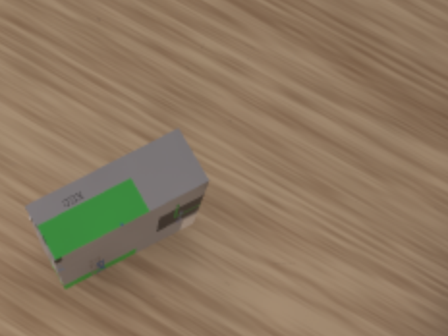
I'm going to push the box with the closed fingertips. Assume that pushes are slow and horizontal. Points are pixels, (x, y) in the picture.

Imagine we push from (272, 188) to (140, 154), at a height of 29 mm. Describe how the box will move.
It slides, and turns counterclockwise by about 30° (seen from above).
